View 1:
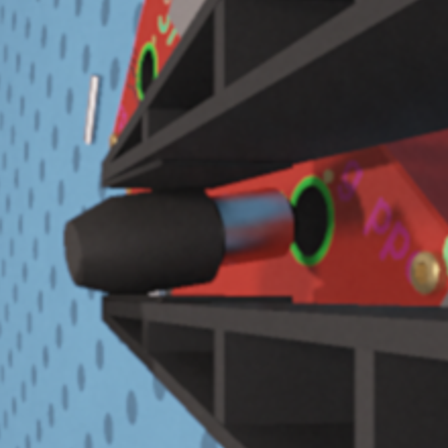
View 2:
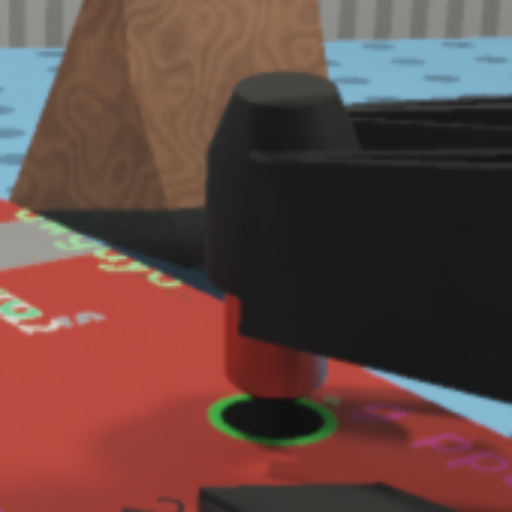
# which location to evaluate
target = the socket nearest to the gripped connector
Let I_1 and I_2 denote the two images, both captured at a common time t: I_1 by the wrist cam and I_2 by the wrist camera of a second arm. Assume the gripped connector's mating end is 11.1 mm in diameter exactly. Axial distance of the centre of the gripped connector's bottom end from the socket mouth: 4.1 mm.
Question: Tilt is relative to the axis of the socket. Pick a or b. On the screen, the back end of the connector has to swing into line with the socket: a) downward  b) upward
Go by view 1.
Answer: b
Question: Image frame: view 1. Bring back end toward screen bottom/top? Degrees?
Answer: Toward screen top, 8.9°
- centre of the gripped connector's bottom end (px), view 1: (285, 220)
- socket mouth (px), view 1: (309, 221)
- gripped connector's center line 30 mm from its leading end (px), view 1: (99, 249)
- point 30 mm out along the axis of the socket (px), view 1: (123, 219)
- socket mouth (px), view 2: (272, 418)
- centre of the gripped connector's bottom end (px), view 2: (274, 384)
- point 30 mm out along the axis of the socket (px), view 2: (288, 152)
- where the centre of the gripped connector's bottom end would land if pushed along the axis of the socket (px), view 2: (272, 418)
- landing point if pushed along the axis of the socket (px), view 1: (309, 221)
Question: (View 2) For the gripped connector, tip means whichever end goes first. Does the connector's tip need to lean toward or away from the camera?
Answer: It needs to lean toward the camera.
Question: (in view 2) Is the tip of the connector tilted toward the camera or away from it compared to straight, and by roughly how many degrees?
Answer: Away from the camera, 8.8°
